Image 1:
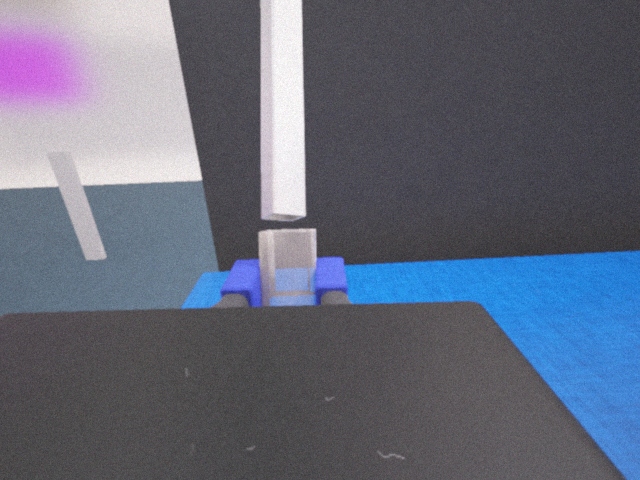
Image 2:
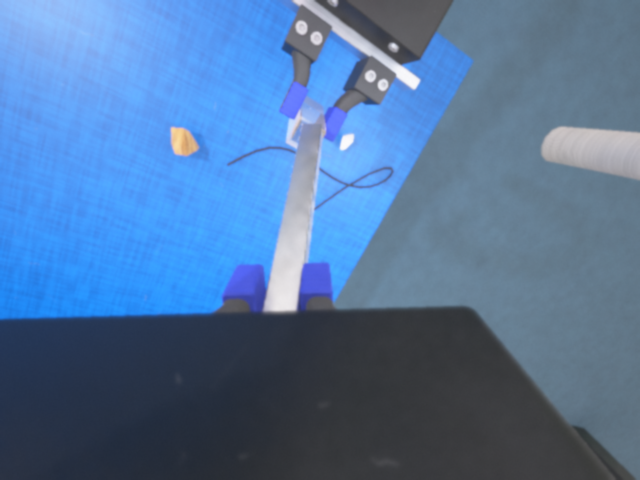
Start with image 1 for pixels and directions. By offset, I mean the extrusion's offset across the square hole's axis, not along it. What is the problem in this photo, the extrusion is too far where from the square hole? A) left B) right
A
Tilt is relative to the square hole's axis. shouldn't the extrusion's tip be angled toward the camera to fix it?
no
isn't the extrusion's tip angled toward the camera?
yes
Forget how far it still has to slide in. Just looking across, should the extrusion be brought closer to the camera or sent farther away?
farther away
